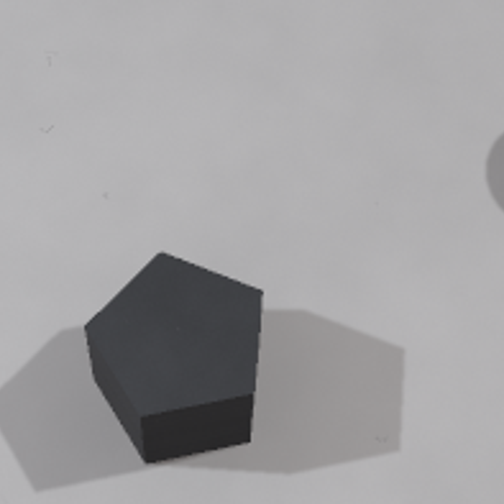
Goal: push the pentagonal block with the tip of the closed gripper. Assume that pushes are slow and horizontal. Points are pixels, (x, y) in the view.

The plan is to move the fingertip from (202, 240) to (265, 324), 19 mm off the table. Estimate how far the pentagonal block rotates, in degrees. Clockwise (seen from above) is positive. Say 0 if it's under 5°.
14

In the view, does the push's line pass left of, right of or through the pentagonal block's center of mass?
Right of it

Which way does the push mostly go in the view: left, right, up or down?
down
